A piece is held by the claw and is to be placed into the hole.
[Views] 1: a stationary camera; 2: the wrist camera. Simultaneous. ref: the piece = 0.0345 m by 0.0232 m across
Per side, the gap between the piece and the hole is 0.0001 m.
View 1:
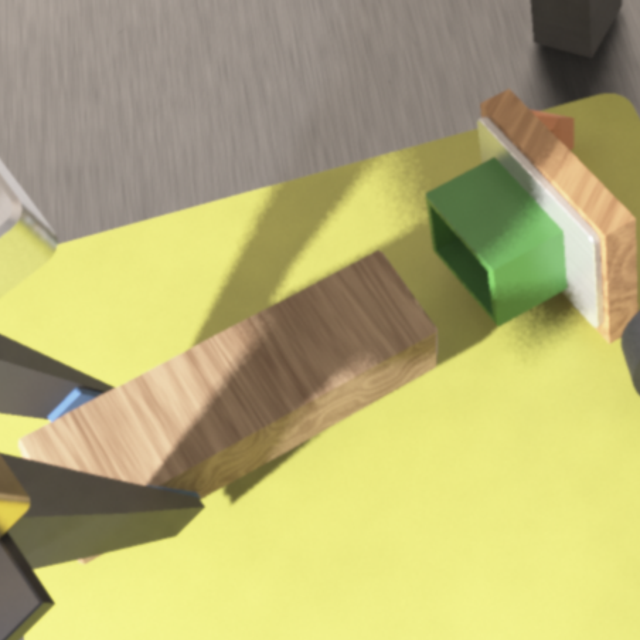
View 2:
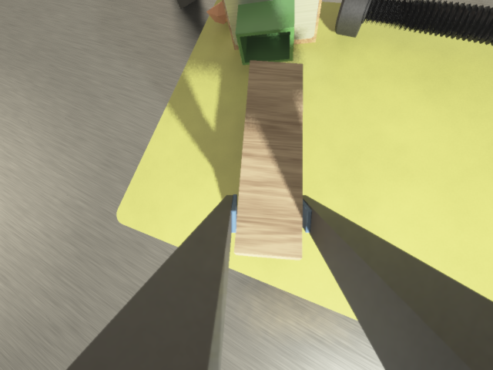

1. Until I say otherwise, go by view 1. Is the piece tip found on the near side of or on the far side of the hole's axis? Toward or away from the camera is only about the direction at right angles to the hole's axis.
Near side
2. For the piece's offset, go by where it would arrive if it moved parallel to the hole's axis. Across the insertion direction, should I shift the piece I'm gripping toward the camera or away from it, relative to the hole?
I should shift it away from the camera.
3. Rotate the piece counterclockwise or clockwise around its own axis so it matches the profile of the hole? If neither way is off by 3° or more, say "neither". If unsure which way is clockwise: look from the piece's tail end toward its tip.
Counterclockwise
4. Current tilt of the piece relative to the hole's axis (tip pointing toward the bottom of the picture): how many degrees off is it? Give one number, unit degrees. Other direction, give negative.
0
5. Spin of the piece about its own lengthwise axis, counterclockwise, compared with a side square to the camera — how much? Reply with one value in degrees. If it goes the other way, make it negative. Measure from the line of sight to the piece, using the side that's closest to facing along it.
26
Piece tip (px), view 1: (410, 307)
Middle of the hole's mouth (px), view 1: (461, 260)
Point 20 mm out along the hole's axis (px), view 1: (408, 289)
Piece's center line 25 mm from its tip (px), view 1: (340, 344)
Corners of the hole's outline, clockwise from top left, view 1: (429, 203), (488, 270), (493, 317), (436, 250)
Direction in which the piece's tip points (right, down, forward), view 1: [0.82, -0.43, 0.39]
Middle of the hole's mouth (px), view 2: (265, 48)
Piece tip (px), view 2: (274, 73)
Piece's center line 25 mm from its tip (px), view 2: (272, 104)
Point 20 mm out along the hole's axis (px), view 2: (264, 70)
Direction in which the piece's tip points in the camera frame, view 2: [0.08, -0.96, 0.27]
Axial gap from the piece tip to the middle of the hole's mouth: 23.3 mm
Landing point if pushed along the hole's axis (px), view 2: (275, 47)
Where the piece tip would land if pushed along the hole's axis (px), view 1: (472, 272)
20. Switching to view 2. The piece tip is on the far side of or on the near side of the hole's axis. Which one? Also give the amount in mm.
1.1 mm to the near side
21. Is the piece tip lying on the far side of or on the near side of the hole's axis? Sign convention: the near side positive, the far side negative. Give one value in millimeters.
1.1
